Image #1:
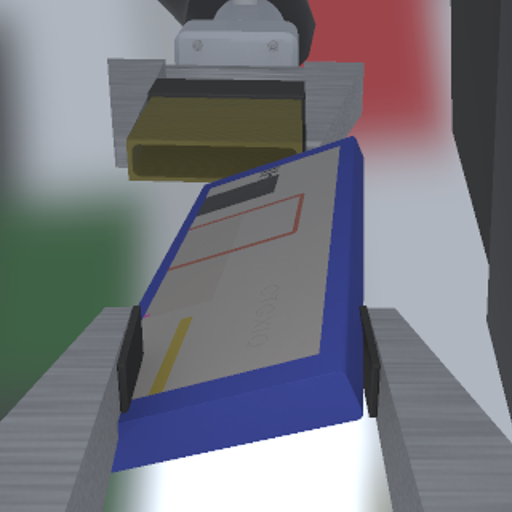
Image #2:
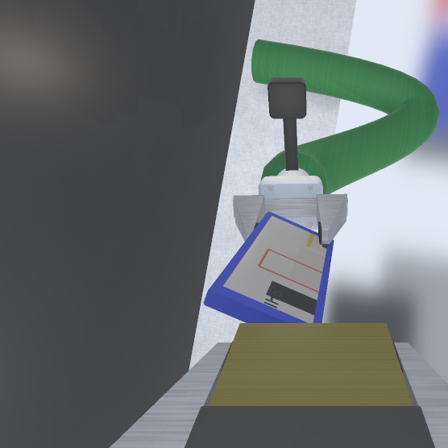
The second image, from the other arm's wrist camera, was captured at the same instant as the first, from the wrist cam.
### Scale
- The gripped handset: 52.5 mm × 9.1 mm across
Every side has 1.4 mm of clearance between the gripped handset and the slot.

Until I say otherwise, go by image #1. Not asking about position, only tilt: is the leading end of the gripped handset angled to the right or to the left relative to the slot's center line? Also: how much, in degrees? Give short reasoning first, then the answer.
Leading end at (281,173)
50 mm back along its center line: (254,265)
If it were straight, that would be at (277,277)
The difference has a component of 24.7 px to the left
At about 4.21 px/mm, that's 24.7 / 4.21 = 5.9 mm
Its tail end leans asin(5.9 / 50) = 7° that way, so its leading end points to the right
Answer: right, 7°
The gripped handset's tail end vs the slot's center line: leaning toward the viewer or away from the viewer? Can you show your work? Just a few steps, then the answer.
If it were straight, the gripped handset would be seen about 29° from end-on
It's seen about 27° from end-on
Its tail end leans 29 - 27 = 2° toward the viewer, so its leading end points away from the viewer
Answer: toward
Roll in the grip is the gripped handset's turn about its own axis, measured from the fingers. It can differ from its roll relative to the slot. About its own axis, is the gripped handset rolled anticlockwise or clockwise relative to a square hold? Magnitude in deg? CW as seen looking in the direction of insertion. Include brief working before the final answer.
Across its leading end, its midline runs from (207,197) to (360,148)
Square in the fingers, that would run from (200,167) to (365,179)
So it's rolled about 23° anticlockwise
Answer: anticlockwise, 23°
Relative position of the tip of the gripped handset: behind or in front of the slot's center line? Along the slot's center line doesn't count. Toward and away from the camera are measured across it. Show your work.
Image #1: leading end at (281,173), slot at (214,162)
Image #2: leading end at (261,320), slot at (313,339)
Let g be the gap along the axis, d the offset away from image #1's camera, and s the offset to the right in image #1
s ≈ 22.1 mm
In image #1 it looks -1.8 mm out along the axis: 0.48 g + 0.87 d - 0.1 s = -1.8
In image #2 it looks 7.0 mm out along the axis: 0.63 g - 0.76 d - 0.13 s = 7.0
Solving: g = 9.8 mm, d = -4.9 mm
Answer: in front
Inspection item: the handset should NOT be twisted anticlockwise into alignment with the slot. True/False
True
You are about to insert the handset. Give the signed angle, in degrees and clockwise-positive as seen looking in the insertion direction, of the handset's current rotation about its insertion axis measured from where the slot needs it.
-23°
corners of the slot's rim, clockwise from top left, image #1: (131,144), (297,148), (297,180), (133,176)
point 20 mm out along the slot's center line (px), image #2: (313,309)
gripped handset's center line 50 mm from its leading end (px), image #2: (285,262)
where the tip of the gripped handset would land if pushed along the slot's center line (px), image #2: (257,335)
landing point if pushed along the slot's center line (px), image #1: (282,159)
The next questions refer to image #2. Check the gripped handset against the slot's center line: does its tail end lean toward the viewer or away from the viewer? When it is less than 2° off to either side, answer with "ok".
toward
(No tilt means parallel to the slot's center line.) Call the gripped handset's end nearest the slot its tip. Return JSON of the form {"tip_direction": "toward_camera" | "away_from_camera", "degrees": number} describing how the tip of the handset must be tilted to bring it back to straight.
{"tip_direction": "toward_camera", "degrees": 4}
